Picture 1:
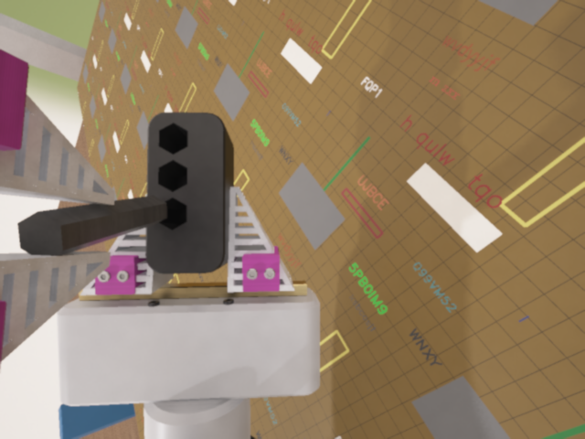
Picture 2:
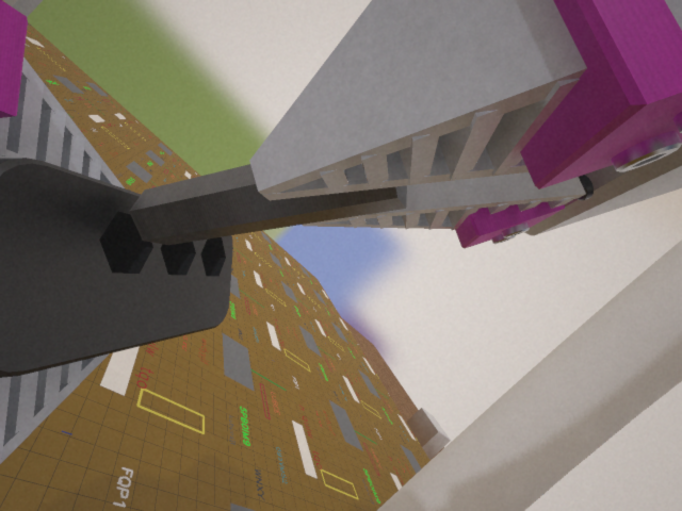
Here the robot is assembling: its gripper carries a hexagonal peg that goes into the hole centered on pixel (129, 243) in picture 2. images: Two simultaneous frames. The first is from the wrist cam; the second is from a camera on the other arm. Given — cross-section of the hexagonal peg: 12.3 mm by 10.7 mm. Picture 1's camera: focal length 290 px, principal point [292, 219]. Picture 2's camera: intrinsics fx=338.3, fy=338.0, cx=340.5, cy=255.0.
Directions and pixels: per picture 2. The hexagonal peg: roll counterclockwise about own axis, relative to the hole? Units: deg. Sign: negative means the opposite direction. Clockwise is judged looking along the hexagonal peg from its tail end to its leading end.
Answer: -3

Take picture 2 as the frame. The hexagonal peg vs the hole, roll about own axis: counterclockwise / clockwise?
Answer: clockwise

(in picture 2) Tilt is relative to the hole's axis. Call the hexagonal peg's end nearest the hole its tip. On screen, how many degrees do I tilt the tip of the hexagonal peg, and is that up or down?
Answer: 8°, up

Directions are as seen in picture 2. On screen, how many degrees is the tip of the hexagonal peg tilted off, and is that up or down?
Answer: 8°, down

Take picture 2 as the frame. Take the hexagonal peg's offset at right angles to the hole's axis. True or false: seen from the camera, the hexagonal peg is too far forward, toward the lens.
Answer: False

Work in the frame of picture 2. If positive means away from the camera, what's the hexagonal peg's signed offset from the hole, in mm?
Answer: +2.0 mm

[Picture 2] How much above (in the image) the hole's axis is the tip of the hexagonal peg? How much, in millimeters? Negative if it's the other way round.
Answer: 5.5

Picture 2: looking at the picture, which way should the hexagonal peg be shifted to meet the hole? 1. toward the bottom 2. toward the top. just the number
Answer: 1

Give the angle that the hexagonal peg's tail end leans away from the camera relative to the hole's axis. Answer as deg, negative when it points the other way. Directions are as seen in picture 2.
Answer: -11

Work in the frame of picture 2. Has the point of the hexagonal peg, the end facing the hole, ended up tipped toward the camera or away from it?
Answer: Away from it

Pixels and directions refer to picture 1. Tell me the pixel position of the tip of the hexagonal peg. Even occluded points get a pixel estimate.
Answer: [154, 210]

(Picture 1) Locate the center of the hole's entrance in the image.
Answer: [172, 213]

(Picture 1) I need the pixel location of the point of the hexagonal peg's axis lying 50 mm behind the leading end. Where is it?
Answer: [47, 235]

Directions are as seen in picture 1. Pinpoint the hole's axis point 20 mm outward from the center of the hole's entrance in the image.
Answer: [153, 209]

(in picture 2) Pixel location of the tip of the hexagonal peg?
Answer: [156, 218]

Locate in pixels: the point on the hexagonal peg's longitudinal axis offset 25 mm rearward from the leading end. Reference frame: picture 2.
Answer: [255, 198]

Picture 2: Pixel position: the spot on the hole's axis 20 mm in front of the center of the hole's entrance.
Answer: [216, 246]

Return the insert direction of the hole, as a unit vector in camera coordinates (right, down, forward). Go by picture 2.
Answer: [-0.98, -0.03, 0.17]

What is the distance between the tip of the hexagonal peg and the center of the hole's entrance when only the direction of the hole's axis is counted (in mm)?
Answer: 5.0 mm

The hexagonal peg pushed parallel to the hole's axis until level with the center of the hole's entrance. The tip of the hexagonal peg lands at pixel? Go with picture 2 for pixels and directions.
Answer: [135, 217]

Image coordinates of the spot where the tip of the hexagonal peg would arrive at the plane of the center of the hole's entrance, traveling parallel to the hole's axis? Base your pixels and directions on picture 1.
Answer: [158, 211]
